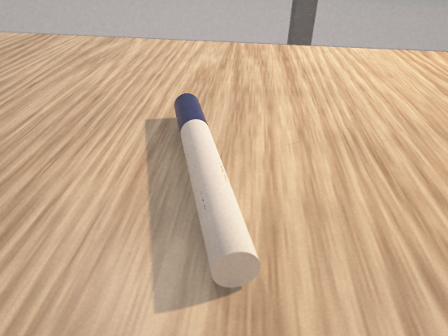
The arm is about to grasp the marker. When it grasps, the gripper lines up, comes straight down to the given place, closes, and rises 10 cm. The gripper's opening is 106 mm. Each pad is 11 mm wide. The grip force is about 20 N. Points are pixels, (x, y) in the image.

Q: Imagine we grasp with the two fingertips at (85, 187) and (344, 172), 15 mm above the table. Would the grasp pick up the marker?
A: No.
